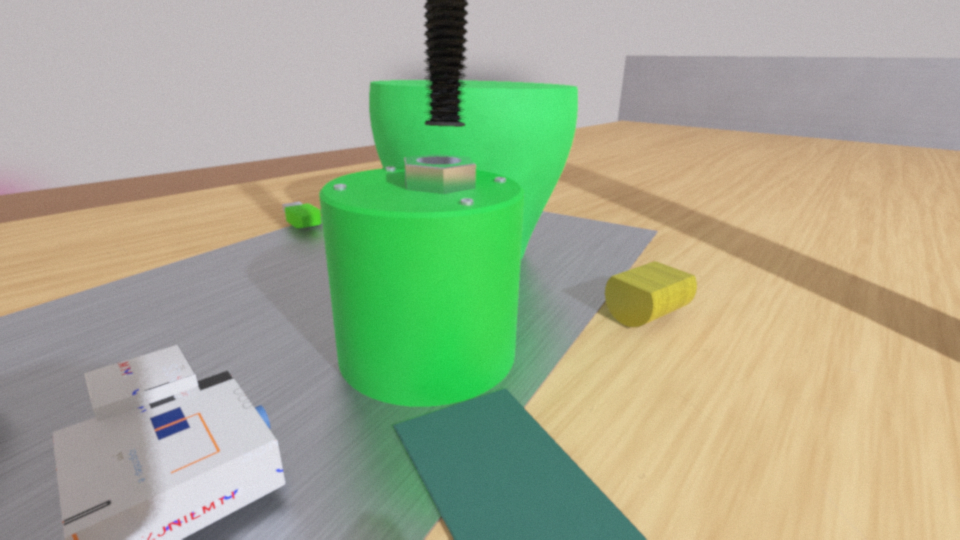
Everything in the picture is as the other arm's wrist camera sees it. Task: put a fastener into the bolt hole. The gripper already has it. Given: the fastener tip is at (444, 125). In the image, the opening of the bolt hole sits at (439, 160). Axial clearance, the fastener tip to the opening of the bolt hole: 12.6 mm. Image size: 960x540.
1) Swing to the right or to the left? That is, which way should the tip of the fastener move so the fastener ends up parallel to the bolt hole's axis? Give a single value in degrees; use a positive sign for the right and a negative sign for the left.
1.0

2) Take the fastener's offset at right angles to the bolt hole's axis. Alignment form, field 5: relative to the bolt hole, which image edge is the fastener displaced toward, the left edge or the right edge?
Right edge

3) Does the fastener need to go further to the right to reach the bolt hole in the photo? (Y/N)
N

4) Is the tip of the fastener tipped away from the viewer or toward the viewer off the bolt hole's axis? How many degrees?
toward, 4.8°

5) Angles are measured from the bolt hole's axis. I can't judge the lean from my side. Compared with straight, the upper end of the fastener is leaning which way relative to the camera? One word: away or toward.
away
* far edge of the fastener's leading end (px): (444, 125)
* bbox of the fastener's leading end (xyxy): [425, 125, 464, 126]
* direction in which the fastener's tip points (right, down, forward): [-0.03, 0.95, 0.32]
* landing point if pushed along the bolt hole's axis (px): (445, 159)
